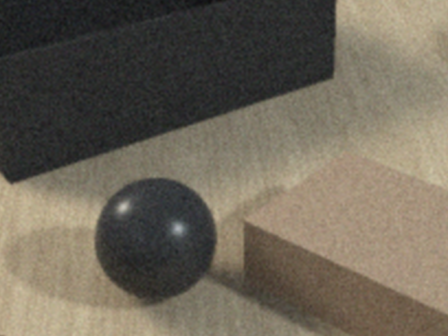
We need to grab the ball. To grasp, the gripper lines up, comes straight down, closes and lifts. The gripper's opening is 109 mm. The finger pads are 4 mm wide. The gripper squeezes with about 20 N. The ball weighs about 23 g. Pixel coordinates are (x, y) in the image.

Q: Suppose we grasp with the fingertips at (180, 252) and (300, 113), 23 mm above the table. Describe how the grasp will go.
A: A finger hits the ball on the way in.
